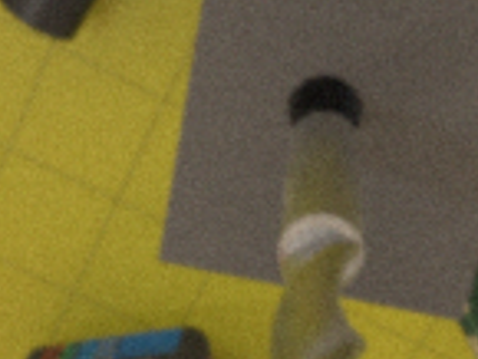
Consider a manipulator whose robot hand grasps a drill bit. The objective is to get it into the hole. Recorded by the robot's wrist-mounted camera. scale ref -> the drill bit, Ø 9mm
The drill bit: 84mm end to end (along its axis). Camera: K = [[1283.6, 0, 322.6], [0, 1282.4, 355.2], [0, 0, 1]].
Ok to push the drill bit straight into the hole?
Yes. It's lined up and straight, so slide it straight in.
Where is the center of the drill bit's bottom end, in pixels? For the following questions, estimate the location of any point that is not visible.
(323, 142)
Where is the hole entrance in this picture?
(325, 113)
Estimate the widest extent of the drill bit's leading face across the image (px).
55 px
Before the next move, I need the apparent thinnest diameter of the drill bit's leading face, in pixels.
52 px
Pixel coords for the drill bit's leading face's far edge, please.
(323, 168)
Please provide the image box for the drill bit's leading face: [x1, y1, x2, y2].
[296, 116, 351, 168]
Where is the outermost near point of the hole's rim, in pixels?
(326, 76)
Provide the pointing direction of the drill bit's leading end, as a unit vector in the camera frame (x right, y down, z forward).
[0.01, -0.47, 0.88]
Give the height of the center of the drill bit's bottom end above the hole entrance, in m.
0.0119 m
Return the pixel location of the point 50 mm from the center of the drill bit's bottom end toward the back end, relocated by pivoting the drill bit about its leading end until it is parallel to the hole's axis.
(319, 308)
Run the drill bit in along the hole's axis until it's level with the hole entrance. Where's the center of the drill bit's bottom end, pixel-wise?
(324, 115)
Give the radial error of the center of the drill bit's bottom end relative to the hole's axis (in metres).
0.0003 m
